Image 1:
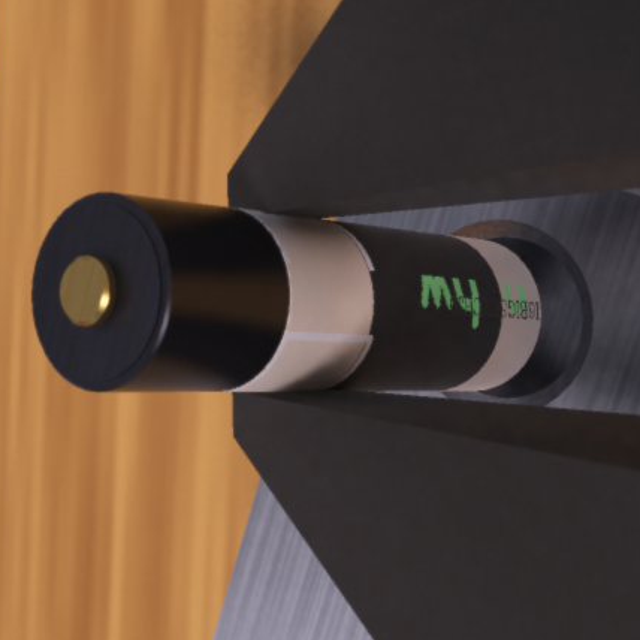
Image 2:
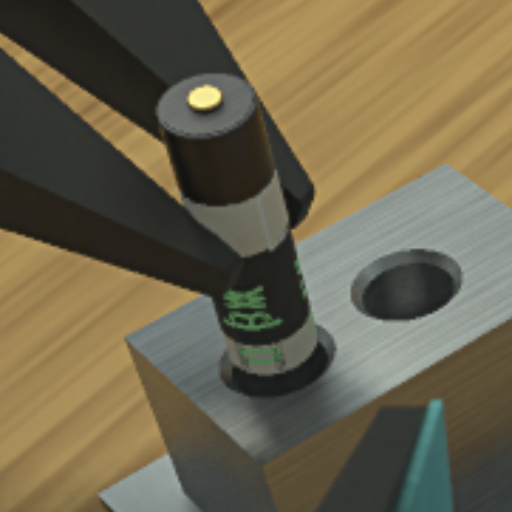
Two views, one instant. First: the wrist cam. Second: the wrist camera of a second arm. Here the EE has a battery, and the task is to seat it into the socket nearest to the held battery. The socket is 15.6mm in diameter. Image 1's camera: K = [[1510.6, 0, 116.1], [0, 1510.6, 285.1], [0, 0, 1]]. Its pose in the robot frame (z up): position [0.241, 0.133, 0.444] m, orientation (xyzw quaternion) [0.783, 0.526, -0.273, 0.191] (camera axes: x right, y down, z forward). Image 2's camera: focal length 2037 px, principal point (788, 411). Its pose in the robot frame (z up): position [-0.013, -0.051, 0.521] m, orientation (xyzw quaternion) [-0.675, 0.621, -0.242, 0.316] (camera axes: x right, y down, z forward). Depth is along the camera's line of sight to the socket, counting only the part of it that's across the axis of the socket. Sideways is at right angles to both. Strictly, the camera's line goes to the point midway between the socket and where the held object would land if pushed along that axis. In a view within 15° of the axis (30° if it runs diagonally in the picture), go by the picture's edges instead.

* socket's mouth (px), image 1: (496, 318)
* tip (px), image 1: (474, 315)
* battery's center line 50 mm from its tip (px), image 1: (94, 291)
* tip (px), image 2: (272, 343)
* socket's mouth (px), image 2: (277, 358)
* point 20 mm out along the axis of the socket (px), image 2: (246, 262)
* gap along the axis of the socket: 4 mm
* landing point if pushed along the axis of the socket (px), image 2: (278, 360)
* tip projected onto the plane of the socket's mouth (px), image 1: (491, 314)
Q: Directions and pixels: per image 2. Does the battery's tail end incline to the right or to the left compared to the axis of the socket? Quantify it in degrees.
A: right, 1.5°
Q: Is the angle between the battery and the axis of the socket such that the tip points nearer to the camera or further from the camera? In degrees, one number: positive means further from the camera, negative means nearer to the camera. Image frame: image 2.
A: 7.0
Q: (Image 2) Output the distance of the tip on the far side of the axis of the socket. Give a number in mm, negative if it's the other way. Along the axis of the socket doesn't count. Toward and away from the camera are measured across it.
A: -1
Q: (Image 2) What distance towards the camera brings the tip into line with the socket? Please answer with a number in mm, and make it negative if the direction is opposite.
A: -1
